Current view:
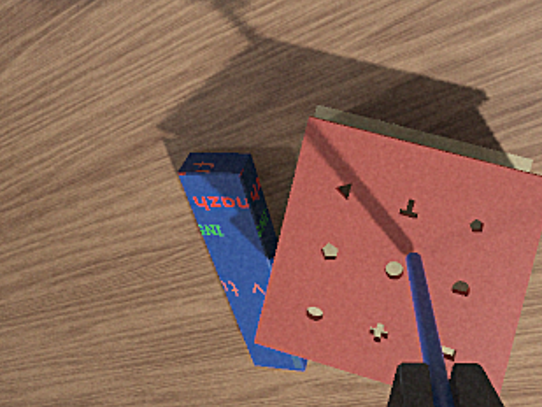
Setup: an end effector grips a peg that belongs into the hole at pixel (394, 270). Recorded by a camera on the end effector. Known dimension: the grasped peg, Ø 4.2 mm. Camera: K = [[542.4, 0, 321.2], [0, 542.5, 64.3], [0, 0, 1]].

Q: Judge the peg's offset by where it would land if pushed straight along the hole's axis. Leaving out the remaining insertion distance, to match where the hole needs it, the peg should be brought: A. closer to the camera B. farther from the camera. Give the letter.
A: B
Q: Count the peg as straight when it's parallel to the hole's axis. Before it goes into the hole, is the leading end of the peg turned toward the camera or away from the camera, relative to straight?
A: toward
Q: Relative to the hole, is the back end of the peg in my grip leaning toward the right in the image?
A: Yes
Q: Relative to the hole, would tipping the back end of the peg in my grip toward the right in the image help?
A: No
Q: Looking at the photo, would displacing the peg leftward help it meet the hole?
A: Yes
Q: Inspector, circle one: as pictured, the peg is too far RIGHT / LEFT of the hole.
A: Right
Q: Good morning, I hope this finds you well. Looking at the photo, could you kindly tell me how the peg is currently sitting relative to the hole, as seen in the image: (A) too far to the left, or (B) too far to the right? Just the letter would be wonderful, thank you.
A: B
